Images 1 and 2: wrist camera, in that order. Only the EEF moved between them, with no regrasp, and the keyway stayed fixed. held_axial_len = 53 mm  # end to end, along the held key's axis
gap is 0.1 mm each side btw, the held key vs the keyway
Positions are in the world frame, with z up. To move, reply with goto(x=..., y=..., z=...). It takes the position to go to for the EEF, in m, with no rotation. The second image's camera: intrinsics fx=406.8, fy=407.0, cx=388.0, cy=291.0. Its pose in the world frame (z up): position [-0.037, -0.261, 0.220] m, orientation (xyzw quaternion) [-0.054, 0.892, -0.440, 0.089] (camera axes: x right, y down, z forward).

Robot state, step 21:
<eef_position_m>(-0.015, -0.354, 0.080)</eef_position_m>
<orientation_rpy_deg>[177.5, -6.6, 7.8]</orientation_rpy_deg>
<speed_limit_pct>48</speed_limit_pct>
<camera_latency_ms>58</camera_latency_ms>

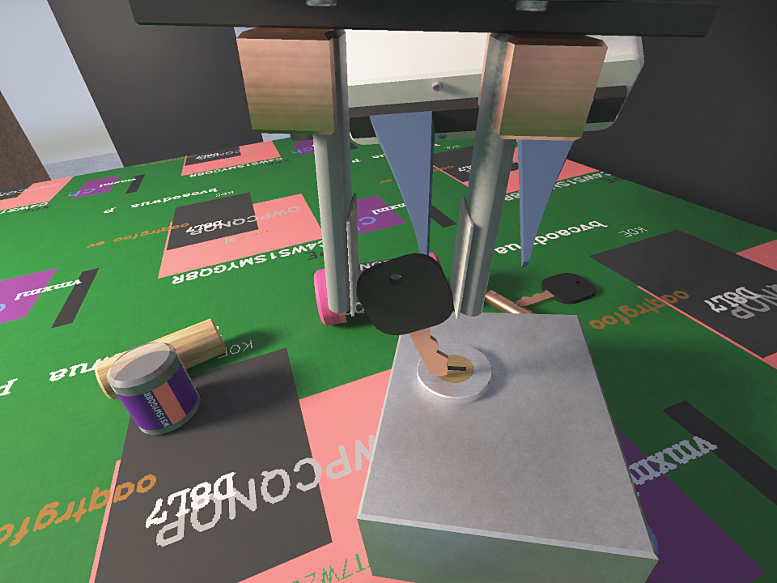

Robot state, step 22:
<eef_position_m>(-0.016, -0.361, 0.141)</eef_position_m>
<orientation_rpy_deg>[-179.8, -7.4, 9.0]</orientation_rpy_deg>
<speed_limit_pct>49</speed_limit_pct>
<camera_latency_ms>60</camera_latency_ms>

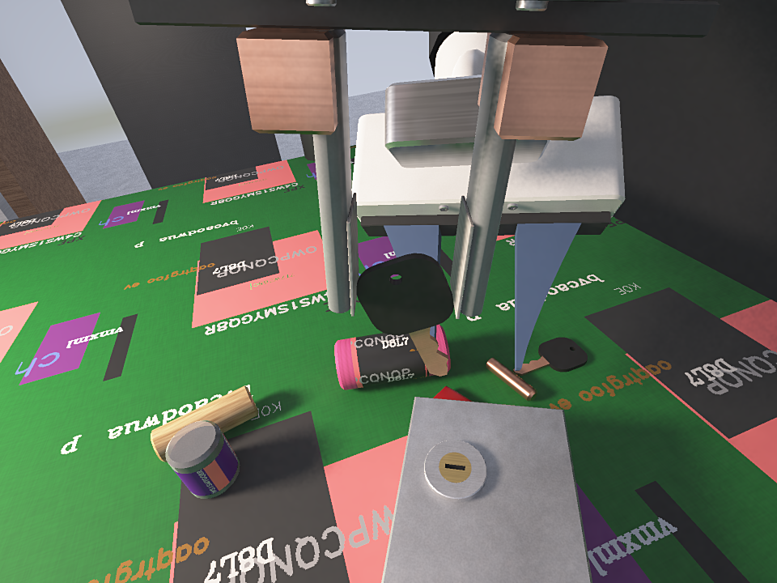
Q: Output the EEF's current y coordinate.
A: -0.361
